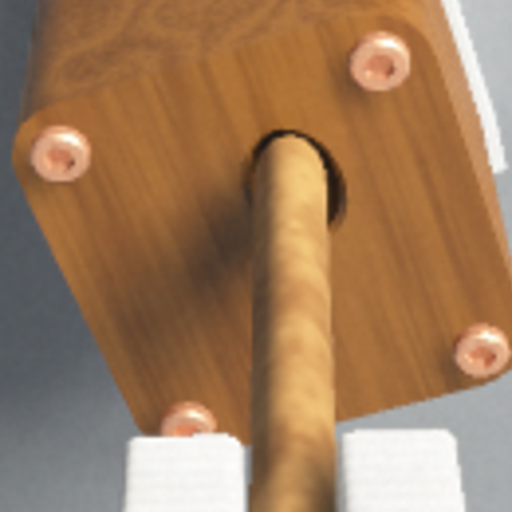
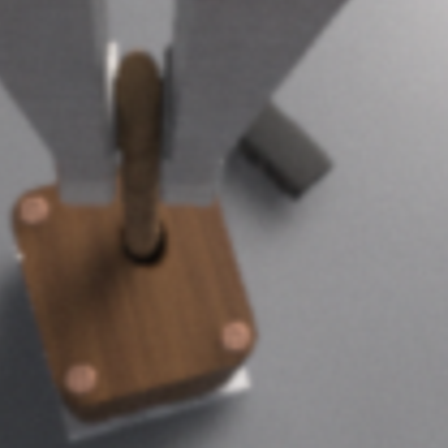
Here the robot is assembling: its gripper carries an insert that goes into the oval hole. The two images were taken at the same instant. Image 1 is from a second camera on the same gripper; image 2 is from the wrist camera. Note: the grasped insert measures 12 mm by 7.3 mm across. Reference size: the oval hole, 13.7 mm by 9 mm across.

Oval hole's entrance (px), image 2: (143, 238)
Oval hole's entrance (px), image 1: (294, 188)
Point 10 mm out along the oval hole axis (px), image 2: (144, 225)
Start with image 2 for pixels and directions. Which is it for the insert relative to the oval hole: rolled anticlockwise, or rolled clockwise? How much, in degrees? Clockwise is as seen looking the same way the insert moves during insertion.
Clockwise, 17°
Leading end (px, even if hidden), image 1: (290, 182)
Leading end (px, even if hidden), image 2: (141, 229)
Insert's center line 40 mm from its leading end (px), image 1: (292, 455)
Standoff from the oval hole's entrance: 1 mm
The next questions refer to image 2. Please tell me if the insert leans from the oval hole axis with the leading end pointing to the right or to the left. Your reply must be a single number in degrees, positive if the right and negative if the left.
1
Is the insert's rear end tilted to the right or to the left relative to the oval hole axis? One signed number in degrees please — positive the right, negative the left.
-1
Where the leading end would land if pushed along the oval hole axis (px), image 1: (289, 175)
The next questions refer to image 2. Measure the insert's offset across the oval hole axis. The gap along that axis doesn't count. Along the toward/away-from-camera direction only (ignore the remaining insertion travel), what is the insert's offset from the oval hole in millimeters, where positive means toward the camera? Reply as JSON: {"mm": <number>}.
{"mm": -2}
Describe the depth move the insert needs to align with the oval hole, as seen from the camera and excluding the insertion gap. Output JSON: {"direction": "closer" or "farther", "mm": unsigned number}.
{"direction": "closer", "mm": 2}
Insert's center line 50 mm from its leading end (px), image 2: (139, 148)
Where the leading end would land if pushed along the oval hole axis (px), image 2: (141, 231)
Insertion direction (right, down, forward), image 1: [0.01, -0.51, 0.86]
